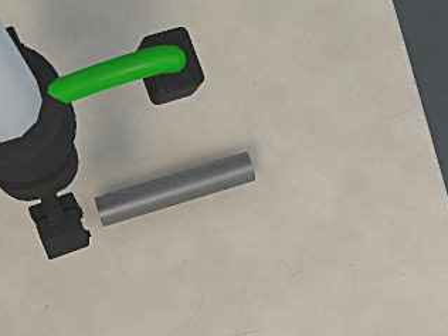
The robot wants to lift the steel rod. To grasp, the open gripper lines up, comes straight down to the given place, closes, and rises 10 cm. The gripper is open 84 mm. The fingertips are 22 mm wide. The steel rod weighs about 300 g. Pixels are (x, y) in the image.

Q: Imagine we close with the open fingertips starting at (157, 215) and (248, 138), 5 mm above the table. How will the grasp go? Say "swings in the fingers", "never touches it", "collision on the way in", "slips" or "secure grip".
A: collision on the way in
